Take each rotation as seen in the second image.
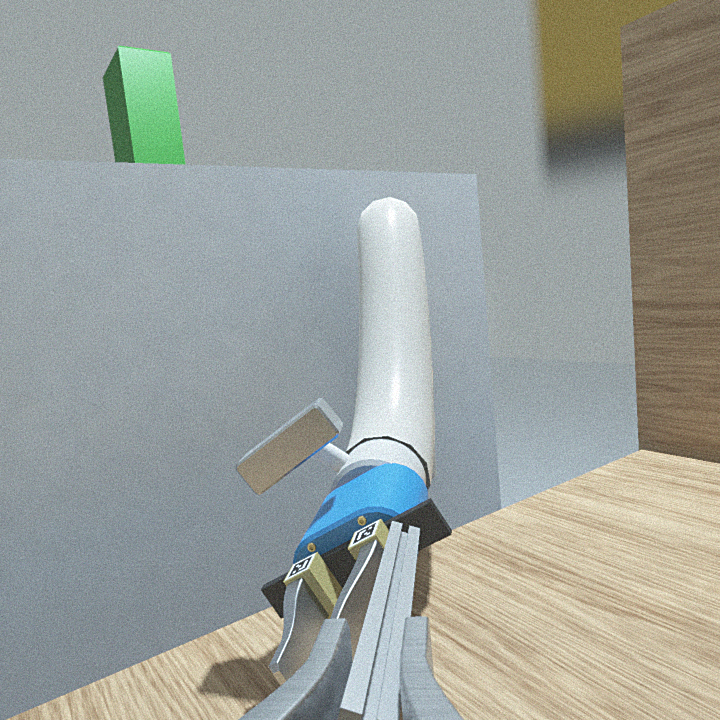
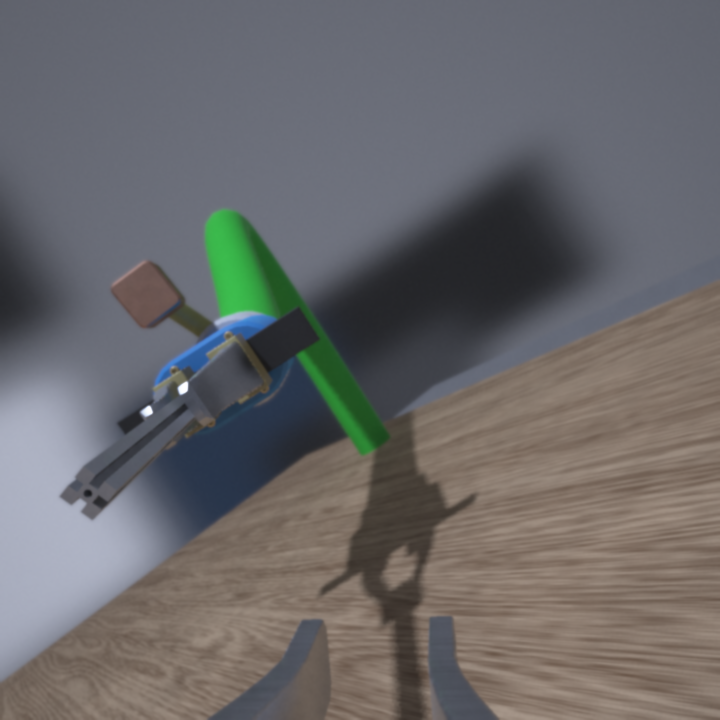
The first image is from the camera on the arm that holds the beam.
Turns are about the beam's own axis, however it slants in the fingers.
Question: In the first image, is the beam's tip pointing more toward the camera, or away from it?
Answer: Away
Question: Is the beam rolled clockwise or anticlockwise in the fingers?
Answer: Anticlockwise
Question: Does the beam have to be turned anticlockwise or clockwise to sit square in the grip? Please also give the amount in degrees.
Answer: Clockwise, 18°
